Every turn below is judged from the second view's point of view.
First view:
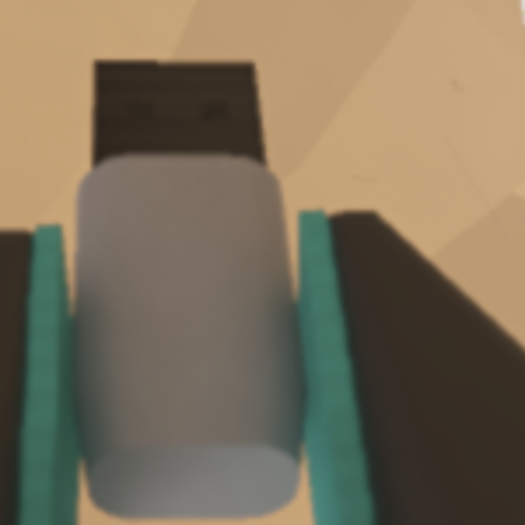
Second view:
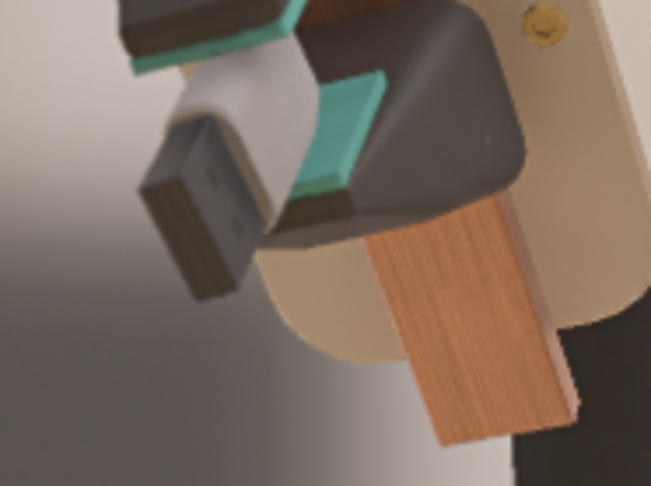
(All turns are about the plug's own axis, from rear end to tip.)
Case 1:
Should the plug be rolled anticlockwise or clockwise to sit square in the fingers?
clockwise
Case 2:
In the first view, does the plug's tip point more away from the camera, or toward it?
away
